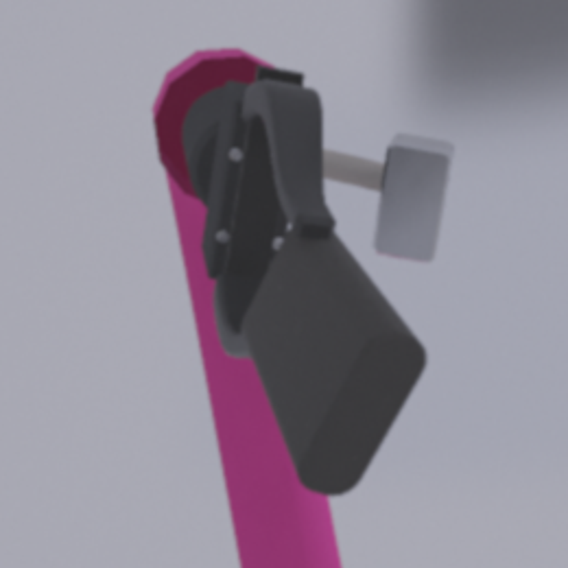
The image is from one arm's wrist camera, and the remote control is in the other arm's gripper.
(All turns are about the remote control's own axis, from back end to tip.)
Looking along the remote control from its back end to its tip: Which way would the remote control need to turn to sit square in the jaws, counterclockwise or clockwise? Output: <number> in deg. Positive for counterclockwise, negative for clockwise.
-17

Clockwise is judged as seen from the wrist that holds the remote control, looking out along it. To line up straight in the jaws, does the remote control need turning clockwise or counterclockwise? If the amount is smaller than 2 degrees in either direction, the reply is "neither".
clockwise

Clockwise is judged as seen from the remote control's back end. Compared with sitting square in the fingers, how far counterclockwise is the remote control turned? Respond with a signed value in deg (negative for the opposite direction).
+17
